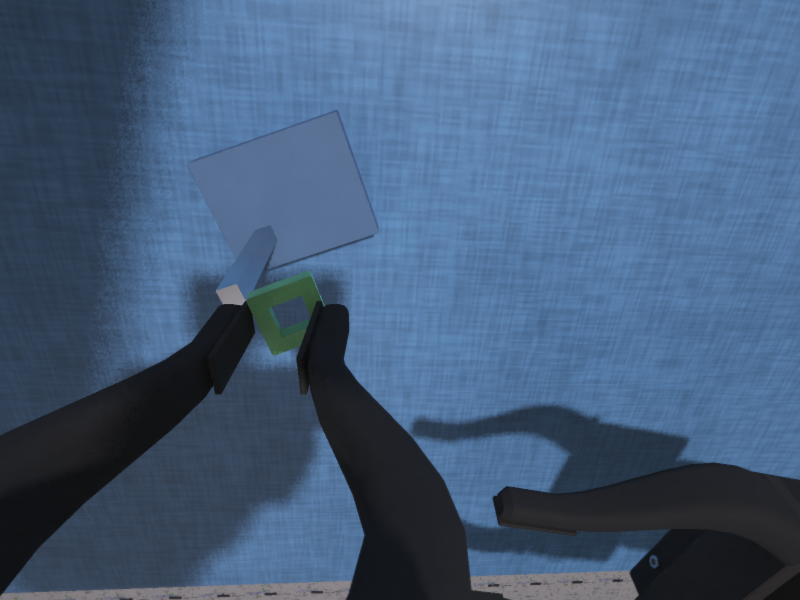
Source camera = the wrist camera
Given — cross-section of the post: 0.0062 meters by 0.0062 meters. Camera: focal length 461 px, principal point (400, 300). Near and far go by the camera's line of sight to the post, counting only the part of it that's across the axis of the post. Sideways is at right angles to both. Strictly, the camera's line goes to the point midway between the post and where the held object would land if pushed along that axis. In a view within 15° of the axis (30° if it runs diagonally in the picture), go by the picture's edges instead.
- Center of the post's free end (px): (231, 297)
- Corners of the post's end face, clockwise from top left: (215, 290), (236, 283), (246, 303), (226, 309)
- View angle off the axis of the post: 30 deg
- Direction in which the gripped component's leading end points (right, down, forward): [-0.24, -0.35, 0.91]
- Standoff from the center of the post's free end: 12.9 mm
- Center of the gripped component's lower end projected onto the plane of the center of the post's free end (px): (297, 287)
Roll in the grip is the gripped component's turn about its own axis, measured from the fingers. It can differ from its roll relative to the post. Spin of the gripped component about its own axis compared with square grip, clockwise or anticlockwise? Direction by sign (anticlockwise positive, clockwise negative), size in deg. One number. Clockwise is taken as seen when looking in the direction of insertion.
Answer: 17
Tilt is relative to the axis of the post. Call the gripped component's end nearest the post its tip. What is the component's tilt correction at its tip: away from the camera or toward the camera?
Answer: The tip needs 9° toward the camera.
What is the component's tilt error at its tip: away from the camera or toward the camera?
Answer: The tip is off by 9° away from the camera.
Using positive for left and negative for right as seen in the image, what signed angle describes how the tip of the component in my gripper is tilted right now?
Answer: 6°
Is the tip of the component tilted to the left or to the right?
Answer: The tip is tilted to the left.
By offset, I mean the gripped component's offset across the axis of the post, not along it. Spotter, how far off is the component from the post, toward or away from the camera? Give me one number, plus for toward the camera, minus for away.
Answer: +10.4 mm
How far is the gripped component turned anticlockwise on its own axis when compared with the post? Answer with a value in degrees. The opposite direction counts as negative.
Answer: -1
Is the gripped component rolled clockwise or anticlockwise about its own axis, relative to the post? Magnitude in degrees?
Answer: Clockwise, 1 deg
